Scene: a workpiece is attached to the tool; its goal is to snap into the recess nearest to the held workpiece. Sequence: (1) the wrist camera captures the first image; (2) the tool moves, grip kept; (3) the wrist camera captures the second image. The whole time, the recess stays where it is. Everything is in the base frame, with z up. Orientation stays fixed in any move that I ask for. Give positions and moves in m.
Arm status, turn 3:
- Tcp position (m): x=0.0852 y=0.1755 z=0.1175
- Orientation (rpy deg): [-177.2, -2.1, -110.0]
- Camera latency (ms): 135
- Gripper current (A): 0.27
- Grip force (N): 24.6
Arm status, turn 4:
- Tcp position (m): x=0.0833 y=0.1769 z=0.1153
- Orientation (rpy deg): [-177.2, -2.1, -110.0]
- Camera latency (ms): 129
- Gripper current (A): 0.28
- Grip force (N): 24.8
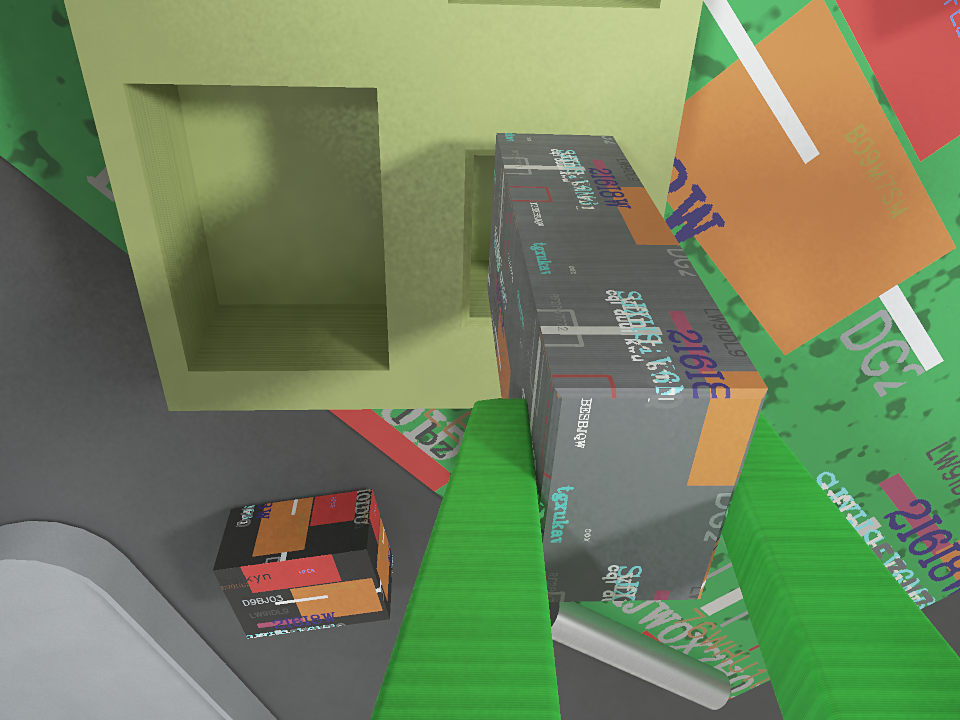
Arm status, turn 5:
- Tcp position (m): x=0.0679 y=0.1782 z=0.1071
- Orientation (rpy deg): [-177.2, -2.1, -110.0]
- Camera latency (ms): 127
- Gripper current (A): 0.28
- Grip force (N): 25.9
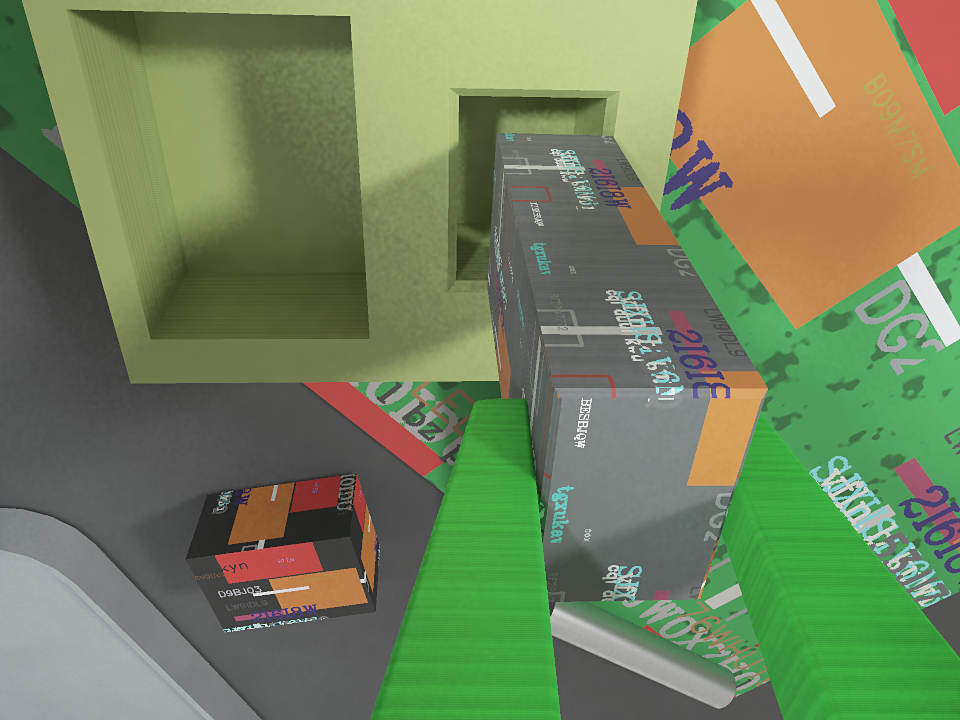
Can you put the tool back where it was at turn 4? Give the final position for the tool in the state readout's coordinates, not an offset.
x=0.0833 y=0.1769 z=0.1153
